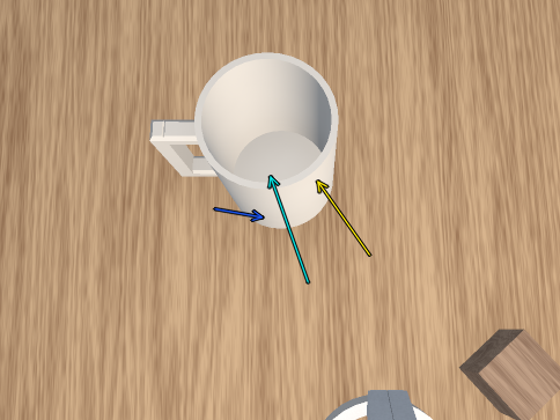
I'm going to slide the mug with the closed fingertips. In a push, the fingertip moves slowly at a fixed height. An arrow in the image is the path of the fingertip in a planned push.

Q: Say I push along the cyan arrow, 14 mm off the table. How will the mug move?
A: It slides along with almost no turn.
